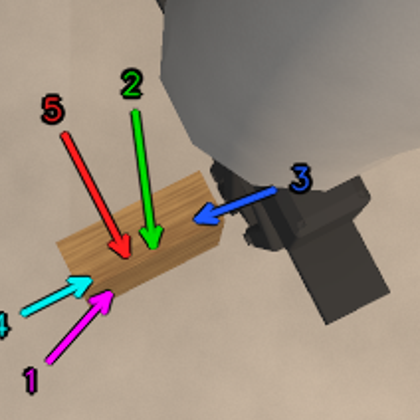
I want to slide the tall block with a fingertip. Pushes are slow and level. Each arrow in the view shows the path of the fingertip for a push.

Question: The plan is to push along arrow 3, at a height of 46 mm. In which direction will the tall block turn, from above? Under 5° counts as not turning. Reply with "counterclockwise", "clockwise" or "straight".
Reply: straight
